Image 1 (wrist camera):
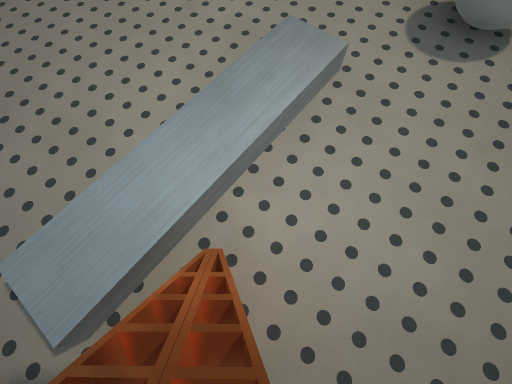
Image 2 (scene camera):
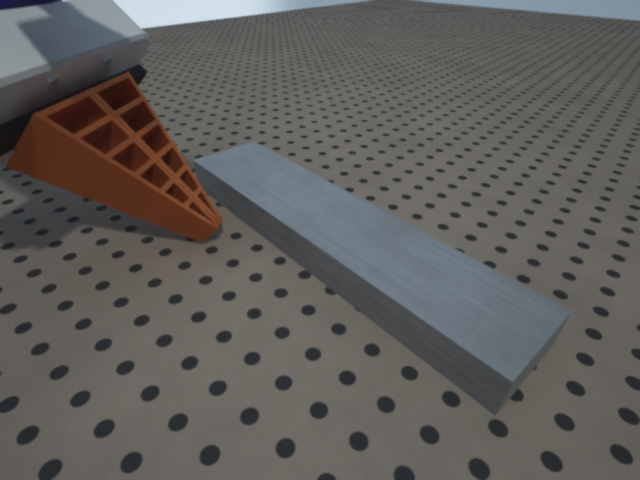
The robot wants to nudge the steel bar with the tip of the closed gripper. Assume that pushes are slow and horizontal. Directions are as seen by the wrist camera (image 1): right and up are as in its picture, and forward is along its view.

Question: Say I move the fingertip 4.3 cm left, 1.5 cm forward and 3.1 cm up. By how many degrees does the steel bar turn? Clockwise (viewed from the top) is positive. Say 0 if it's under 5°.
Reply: 20
